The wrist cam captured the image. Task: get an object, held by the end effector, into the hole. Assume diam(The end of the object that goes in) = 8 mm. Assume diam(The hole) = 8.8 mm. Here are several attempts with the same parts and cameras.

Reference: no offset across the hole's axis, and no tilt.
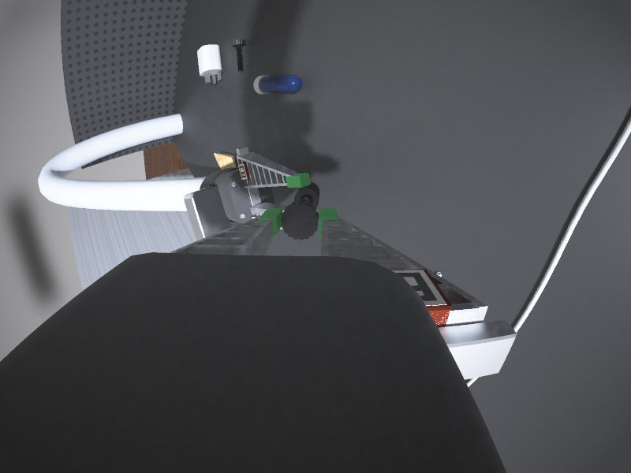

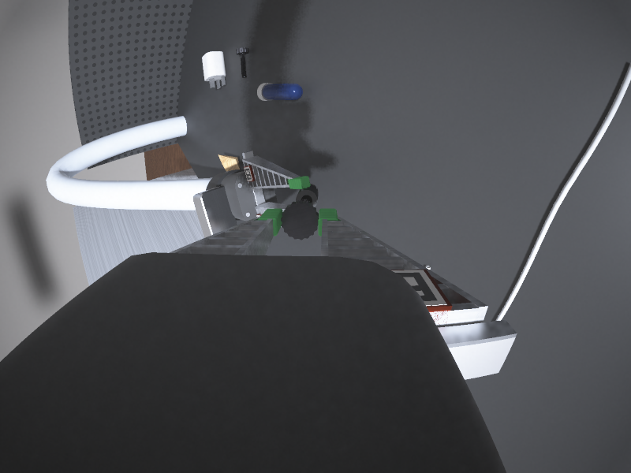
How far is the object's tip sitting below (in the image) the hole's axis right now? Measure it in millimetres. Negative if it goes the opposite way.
-3.5
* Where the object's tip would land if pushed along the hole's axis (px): (308, 196)
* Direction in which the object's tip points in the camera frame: [0.02, -0.29, 0.96]

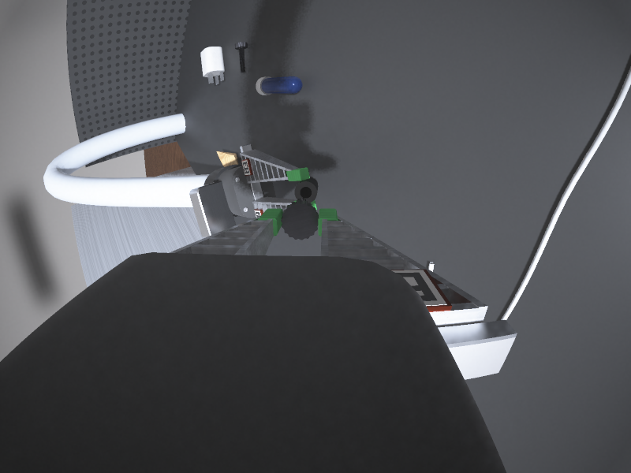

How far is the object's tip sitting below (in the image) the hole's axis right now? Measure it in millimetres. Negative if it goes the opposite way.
3.2
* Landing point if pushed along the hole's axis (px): (304, 196)
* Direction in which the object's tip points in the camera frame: [-0.03, -0.31, 0.95]

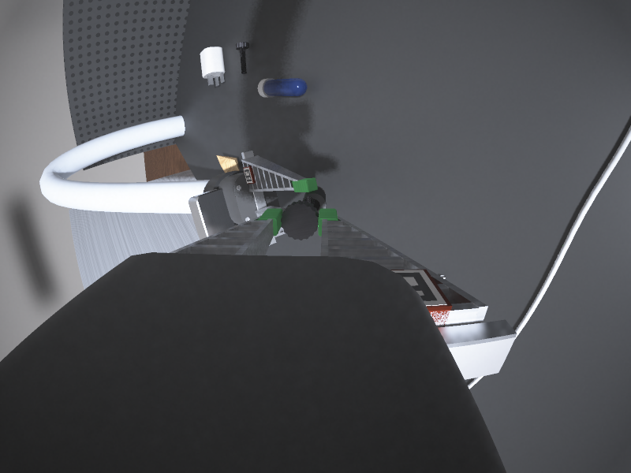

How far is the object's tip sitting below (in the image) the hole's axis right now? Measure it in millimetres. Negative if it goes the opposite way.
-3.6
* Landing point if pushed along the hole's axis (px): (309, 200)
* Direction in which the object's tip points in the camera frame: [0.08, -0.33, 0.94]

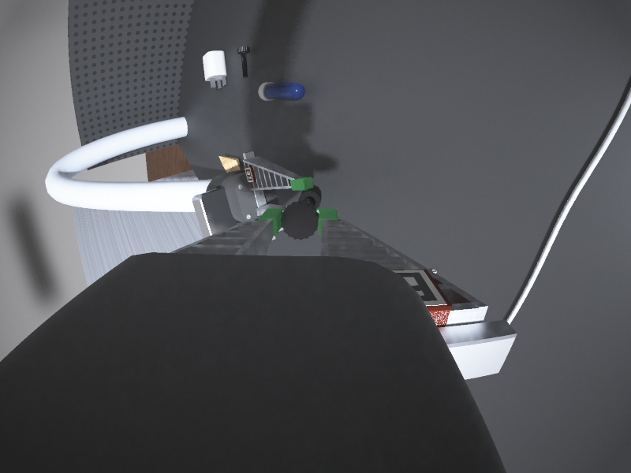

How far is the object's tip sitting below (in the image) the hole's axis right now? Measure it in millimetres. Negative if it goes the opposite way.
-3.3
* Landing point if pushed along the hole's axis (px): (309, 197)
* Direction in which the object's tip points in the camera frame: [0.06, -0.30, 0.95]

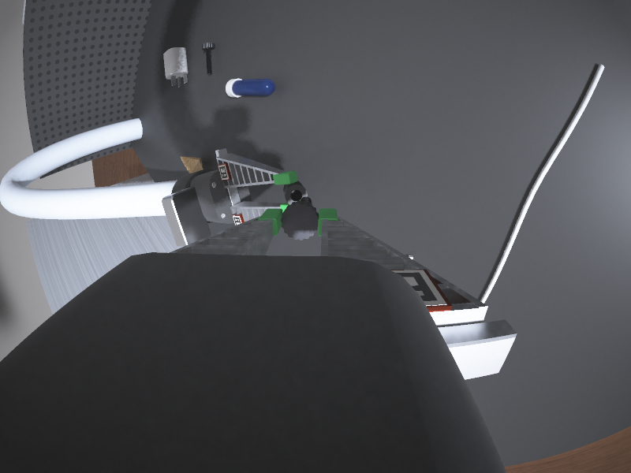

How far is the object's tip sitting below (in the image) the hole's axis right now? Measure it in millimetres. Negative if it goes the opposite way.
-0.1
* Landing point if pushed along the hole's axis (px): (301, 195)
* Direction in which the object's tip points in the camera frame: [0.03, -0.33, 0.94]

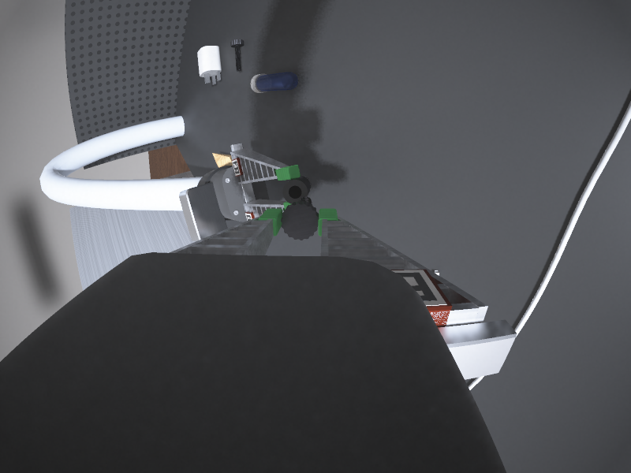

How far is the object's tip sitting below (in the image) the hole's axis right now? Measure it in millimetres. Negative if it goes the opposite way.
6.5
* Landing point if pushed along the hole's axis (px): (306, 201)
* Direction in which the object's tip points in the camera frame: [0.03, -0.33, 0.94]

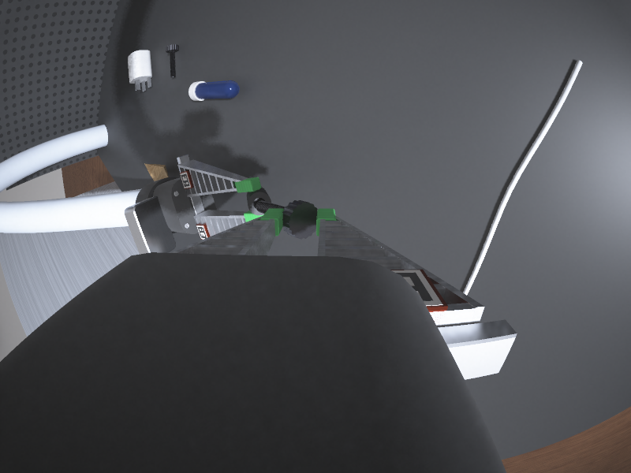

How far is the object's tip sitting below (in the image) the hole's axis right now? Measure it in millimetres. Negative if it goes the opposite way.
-1.8
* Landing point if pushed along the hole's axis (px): (259, 201)
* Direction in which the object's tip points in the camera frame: [-0.62, -0.24, 0.74]
